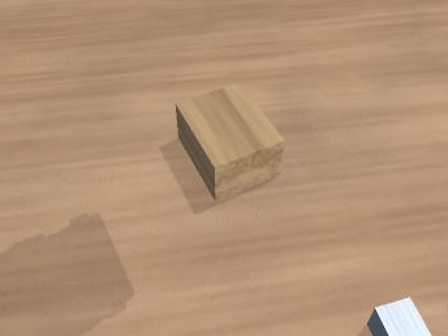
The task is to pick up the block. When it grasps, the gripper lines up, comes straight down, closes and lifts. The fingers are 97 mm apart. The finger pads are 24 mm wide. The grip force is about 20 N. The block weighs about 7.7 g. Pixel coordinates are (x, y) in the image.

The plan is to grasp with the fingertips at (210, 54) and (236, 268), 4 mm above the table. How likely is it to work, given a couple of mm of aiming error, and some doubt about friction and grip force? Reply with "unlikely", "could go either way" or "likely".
likely
